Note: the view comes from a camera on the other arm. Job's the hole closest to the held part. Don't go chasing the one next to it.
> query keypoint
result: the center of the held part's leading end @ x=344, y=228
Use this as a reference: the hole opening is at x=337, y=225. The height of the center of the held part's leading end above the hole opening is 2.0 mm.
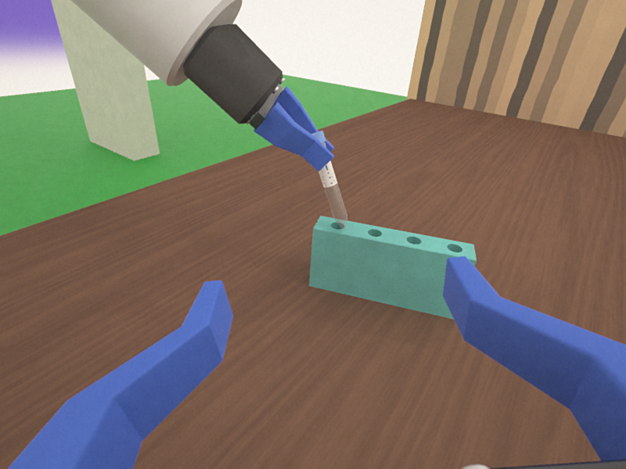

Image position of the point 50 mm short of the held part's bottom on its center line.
x=325, y=170
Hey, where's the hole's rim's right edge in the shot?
x=344, y=226
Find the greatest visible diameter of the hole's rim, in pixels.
14 px
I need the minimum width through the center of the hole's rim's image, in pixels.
7 px
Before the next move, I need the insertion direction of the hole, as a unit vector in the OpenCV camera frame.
[-0.05, 0.84, 0.54]
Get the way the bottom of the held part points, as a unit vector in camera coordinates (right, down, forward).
[0.32, 0.87, 0.38]
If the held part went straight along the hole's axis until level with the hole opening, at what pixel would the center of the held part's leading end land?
x=344, y=230
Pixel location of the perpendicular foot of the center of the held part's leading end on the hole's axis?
x=337, y=223
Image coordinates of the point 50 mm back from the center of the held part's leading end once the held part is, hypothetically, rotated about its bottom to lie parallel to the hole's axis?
x=351, y=169
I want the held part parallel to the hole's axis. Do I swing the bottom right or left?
Left
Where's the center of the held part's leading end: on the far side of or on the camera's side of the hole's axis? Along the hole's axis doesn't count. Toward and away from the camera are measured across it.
Camera's side
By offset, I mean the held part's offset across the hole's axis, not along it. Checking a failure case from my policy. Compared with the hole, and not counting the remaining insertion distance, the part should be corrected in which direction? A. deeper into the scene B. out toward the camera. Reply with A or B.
A
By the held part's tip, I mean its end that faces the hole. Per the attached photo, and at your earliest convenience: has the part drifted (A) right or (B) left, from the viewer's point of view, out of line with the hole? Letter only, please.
A
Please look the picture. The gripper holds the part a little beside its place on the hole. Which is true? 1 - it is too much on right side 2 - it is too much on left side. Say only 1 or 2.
1
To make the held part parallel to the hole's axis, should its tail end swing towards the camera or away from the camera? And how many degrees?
Towards, 6°
